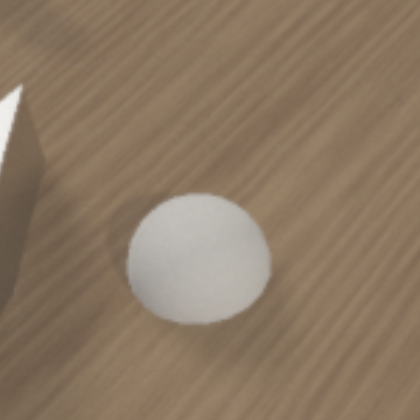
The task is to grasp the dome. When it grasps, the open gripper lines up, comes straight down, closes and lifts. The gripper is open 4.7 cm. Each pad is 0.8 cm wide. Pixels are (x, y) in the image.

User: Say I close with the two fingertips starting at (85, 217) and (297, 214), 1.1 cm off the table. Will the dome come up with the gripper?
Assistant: No.
